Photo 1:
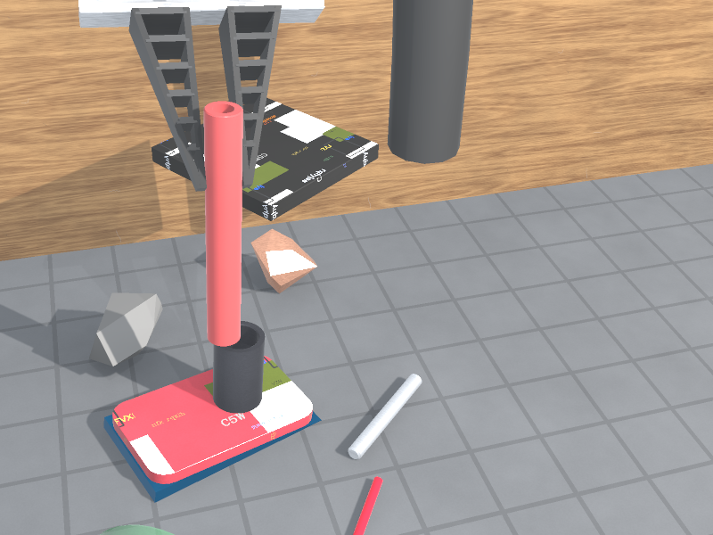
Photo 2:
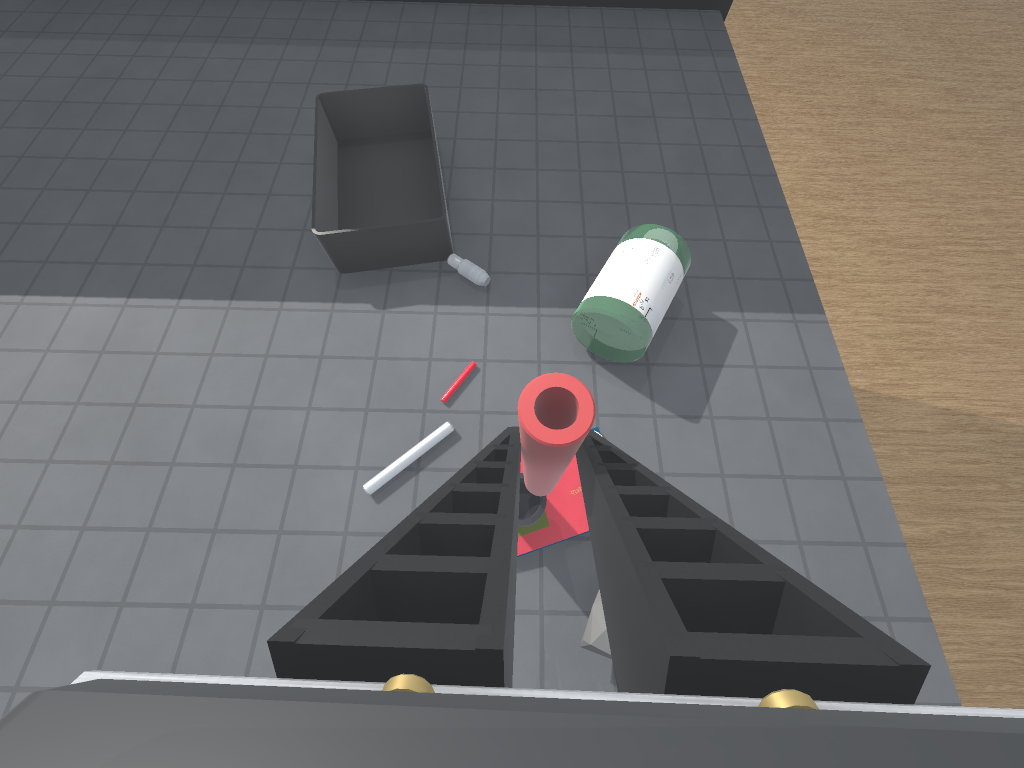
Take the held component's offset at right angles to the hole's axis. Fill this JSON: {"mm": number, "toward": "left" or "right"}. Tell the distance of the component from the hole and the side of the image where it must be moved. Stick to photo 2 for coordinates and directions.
{"mm": 10, "toward": "left"}
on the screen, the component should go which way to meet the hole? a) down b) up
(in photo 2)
a
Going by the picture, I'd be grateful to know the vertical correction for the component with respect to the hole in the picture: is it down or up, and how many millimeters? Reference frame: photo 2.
Down, 9 mm
